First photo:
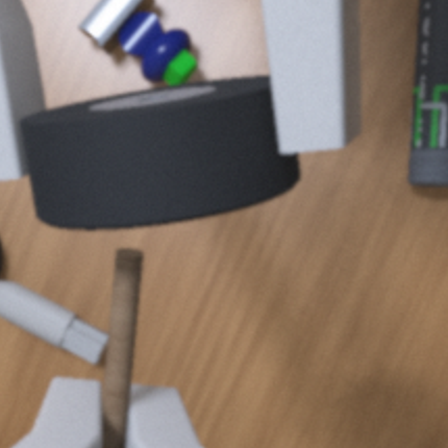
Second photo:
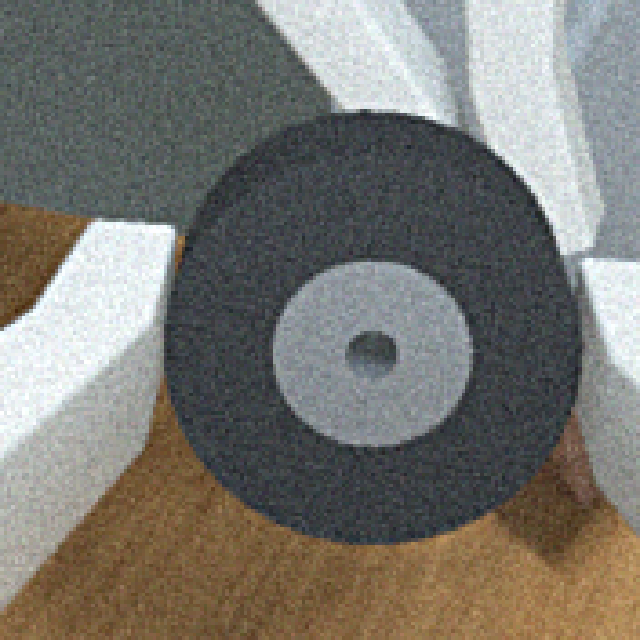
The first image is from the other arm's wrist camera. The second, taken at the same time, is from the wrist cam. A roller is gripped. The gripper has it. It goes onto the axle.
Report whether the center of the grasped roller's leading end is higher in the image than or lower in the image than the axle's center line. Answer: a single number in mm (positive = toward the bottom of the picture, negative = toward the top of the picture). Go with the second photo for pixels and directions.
-0.5
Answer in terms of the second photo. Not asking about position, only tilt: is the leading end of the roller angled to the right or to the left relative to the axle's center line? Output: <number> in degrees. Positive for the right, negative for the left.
-14
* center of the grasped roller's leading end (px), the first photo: (167,198)
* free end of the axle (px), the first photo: (129,252)
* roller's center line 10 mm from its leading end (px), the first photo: (157,132)
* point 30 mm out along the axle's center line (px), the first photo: (147,56)
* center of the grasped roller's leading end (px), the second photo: (370,293)
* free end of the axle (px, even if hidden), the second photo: (438,270)
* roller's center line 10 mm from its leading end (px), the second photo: (371,332)
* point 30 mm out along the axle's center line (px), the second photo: (371,386)
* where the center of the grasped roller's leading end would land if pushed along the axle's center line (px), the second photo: (391,261)
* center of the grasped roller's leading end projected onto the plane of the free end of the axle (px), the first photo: (160,259)
